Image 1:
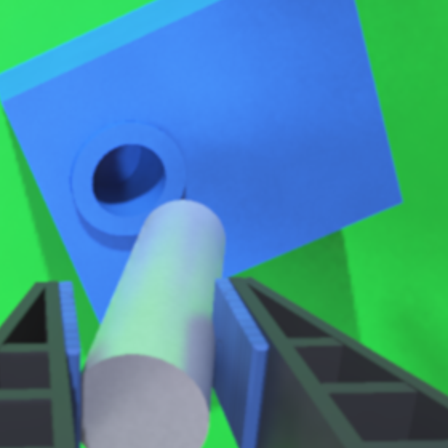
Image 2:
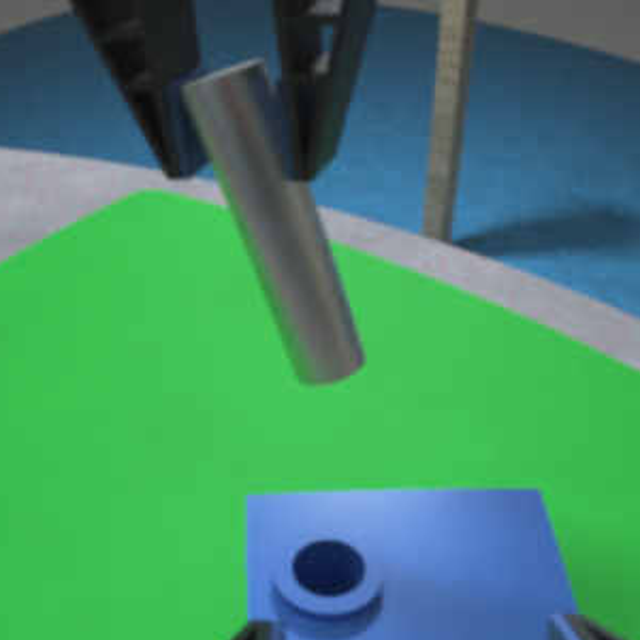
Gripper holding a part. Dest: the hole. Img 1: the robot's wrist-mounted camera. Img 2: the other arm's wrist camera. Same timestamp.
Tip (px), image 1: (182, 241)
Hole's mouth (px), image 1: (128, 181)
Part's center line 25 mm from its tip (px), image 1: (168, 294)
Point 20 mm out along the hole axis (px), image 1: (147, 205)
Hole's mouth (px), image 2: (328, 567)
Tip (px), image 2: (330, 365)
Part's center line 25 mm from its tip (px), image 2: (289, 250)
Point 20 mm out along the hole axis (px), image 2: (330, 511)
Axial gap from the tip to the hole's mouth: 56.0 mm
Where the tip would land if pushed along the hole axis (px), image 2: (325, 550)
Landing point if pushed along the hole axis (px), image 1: (119, 161)
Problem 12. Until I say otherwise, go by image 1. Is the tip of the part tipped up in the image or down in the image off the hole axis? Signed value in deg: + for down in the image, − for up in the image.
1
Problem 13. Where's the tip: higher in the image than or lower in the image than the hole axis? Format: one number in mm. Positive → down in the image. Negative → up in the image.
-4.7
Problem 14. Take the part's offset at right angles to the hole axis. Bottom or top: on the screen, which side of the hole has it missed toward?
top
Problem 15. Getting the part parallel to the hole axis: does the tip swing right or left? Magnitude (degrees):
Left, 19°
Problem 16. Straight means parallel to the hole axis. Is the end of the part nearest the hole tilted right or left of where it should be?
right
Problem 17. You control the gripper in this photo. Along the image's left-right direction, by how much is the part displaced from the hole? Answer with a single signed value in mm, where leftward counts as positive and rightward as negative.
+2.6 mm
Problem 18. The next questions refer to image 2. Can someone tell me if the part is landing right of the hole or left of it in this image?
It's landing left of it.
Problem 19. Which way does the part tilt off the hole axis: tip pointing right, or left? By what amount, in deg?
Right, 18°
